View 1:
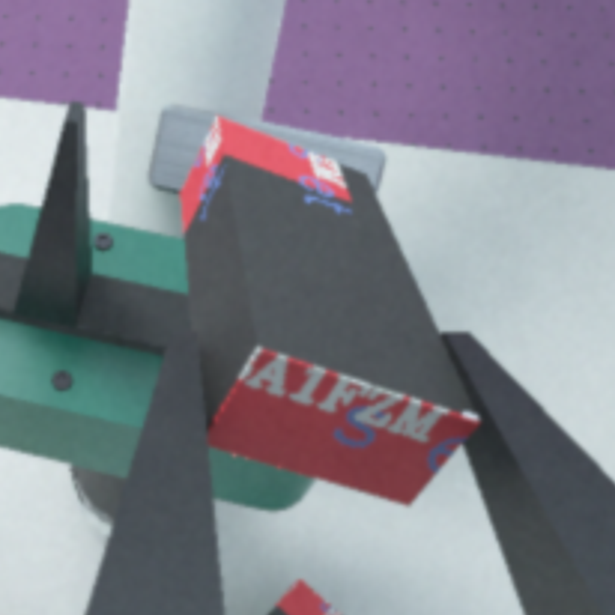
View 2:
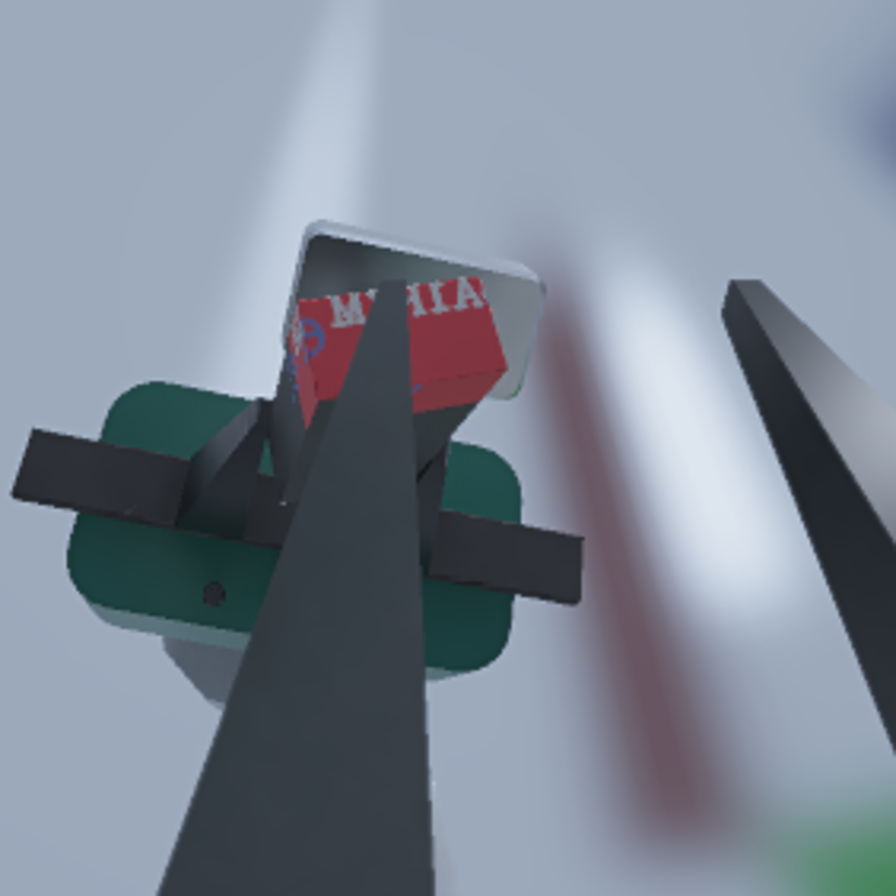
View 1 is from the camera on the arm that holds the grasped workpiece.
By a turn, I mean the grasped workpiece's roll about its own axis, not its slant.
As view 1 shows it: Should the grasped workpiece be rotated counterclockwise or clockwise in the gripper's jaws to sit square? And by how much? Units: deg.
Counterclockwise, 22°
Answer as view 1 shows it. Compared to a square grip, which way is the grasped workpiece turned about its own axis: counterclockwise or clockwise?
Clockwise
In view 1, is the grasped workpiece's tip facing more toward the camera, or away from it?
Away
